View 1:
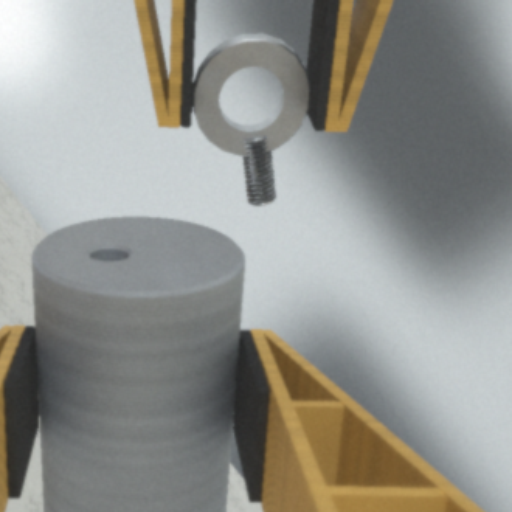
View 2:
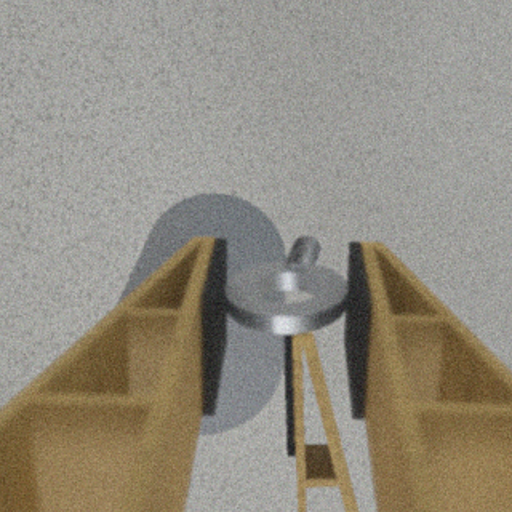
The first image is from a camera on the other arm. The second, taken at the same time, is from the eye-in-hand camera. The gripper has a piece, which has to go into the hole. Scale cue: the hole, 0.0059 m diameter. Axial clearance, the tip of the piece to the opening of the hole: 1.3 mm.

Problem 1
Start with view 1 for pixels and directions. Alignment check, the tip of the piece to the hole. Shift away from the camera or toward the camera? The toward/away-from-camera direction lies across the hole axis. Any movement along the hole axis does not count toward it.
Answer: toward
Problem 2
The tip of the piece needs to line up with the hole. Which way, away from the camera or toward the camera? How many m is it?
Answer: toward, 0.0230 m
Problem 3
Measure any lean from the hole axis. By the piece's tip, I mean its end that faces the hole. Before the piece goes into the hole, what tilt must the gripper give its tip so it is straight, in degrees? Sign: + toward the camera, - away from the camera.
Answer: +6°
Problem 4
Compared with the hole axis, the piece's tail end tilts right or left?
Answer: left
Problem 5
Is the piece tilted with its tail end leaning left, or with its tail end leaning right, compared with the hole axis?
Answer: left
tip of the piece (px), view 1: [262, 200]
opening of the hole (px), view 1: [109, 252]
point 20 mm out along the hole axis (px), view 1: [109, 114]
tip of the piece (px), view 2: [307, 248]
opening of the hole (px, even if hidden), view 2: [169, 365]
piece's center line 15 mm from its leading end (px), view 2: [289, 288]
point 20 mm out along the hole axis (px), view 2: [153, 421]
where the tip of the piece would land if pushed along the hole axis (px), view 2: [307, 245]
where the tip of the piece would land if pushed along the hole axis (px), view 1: [261, 207]
